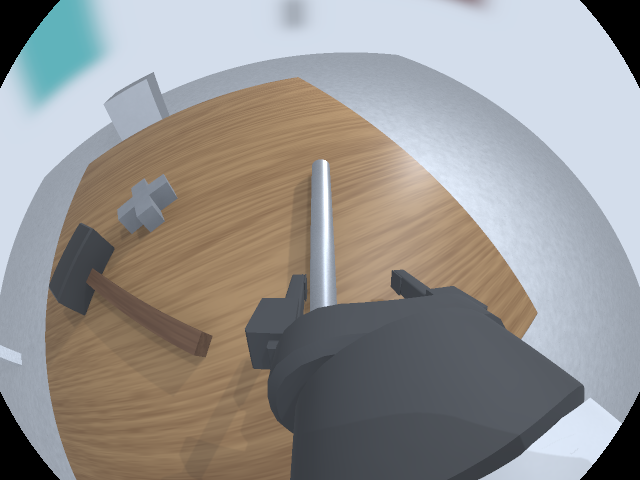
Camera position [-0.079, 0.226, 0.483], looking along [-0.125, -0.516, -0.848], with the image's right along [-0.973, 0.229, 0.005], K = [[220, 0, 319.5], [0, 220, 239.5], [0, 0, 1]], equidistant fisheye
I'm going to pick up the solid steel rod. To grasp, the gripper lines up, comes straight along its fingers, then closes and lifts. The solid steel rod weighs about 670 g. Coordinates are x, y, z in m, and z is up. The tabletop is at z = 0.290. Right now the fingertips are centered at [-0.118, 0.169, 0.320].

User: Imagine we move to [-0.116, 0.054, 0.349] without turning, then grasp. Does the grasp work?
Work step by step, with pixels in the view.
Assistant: Open fingertips: [281, 162] and [351, 160]
Their height above the table: 0.059 m
Way in: clear.
Between the pads: nothing. They close 0.041 m short of it.
Answer: No

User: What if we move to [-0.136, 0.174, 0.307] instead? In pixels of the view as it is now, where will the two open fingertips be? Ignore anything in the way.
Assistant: [329, 288] and [405, 283]

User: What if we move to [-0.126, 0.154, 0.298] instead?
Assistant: [313, 273] and [386, 270]

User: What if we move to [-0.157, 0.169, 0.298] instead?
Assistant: [350, 281] and [419, 276]

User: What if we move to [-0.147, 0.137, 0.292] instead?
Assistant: [330, 256] and [396, 253]

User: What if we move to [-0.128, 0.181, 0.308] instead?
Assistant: [322, 298] and [402, 292]

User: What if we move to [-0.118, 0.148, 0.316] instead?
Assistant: [302, 261] and [381, 258]
